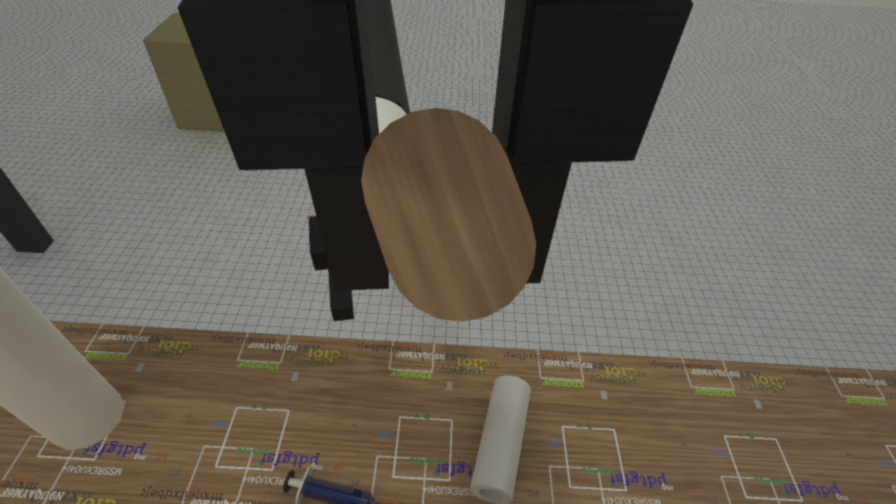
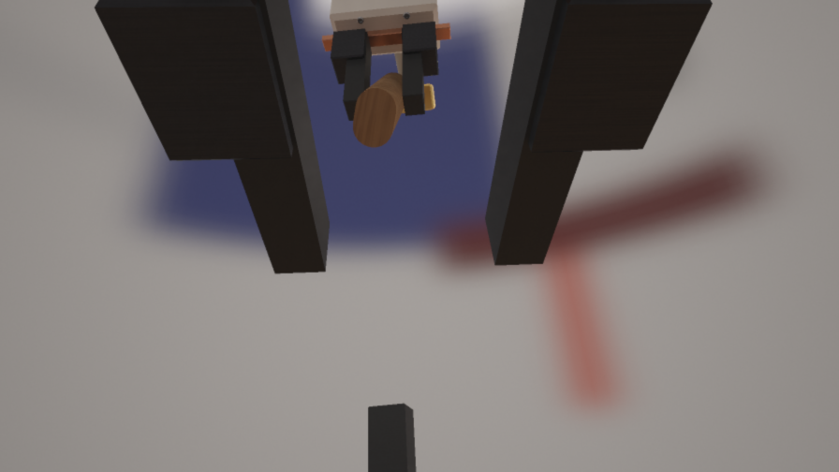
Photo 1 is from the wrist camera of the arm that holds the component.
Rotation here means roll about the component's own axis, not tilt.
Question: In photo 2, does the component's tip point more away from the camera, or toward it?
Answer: Toward
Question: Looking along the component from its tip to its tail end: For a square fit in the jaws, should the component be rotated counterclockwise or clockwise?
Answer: Counterclockwise
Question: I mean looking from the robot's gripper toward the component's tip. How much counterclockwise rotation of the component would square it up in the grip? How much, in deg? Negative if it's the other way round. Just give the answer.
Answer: -17
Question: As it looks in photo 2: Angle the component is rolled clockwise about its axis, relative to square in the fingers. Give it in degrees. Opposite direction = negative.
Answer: +17
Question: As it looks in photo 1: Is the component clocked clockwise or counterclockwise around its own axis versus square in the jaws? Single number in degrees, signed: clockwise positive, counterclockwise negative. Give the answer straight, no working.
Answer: -17
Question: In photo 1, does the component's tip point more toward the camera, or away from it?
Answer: Away
